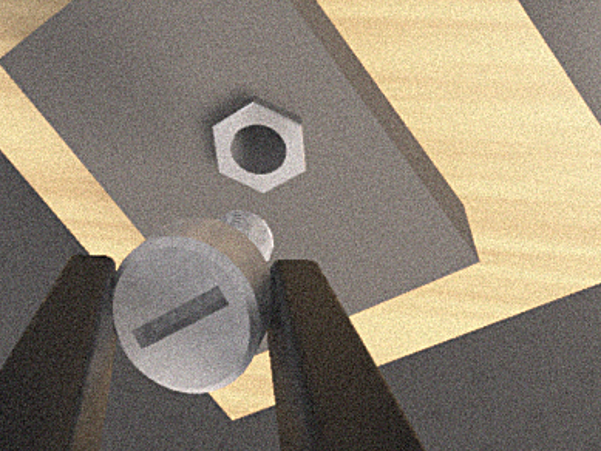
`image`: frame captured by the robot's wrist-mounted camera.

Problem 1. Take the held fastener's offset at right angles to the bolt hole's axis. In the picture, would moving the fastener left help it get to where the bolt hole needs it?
Yes
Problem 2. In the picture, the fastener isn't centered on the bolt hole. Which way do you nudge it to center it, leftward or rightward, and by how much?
Leftward, 2 mm
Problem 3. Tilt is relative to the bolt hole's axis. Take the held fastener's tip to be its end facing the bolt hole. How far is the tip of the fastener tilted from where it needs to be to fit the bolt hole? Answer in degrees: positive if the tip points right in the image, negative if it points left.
+10°
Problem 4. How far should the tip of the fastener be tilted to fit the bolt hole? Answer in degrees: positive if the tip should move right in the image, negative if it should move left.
-10°
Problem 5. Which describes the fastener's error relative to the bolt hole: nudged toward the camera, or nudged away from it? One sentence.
It's nudged away from the camera.
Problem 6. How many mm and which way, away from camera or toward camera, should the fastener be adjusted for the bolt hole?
6 mm toward the camera.
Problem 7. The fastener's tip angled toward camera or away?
away
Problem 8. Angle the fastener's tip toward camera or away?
toward
